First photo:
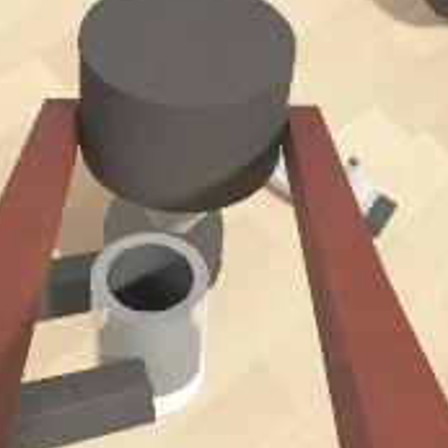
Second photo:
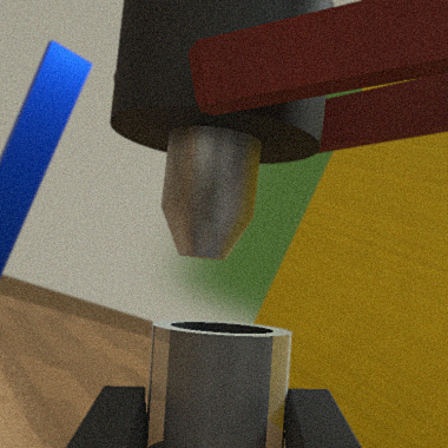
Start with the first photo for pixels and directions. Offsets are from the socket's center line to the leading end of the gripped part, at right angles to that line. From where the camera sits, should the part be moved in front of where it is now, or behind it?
in front
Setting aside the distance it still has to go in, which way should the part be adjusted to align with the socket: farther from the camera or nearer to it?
Nearer
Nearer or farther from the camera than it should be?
farther
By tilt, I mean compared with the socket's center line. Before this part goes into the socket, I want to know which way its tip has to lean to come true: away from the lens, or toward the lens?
Toward the lens
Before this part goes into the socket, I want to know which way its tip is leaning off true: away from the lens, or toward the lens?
Away from the lens
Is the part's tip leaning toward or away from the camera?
It's leaning away from the camera.
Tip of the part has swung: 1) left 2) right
1
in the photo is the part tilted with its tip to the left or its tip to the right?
left
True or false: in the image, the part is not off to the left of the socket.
True
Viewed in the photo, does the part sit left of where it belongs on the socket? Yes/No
No
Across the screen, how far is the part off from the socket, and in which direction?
5 mm to the right
